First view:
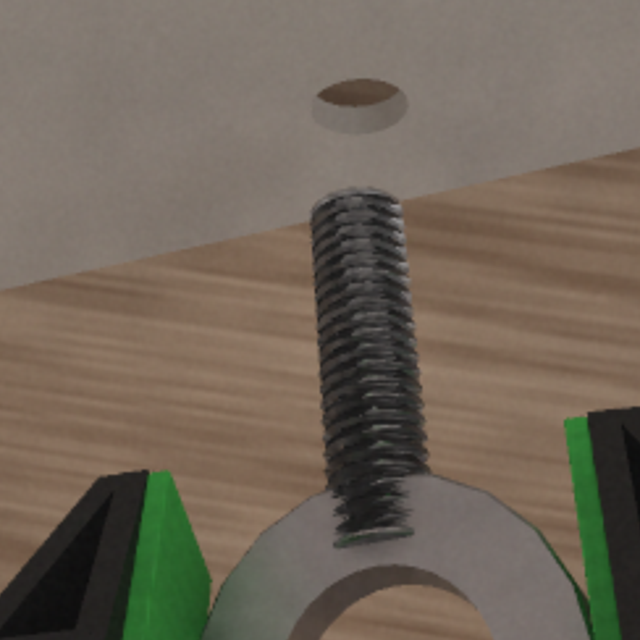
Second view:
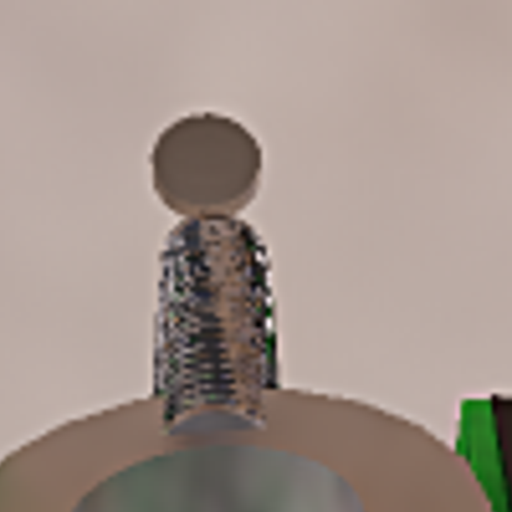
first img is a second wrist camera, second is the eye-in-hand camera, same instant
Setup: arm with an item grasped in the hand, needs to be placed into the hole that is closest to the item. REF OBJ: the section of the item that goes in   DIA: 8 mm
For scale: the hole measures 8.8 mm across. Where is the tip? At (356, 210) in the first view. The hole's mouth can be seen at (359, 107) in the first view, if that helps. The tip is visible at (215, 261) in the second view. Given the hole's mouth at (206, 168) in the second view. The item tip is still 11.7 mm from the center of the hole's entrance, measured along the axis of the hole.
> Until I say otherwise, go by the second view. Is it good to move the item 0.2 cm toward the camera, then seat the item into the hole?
Yes. It's already straight, so go ahead.
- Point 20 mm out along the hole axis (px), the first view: (374, 313)
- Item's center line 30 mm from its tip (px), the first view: (386, 583)
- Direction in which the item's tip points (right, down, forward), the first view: [-0.06, -0.75, 0.65]
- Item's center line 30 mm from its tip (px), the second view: (216, 490)
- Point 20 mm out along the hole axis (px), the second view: (209, 280)
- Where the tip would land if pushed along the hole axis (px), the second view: (212, 197)
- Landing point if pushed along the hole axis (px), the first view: (348, 93)
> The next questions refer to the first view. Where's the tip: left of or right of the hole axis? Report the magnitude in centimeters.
Left, 0.1 cm
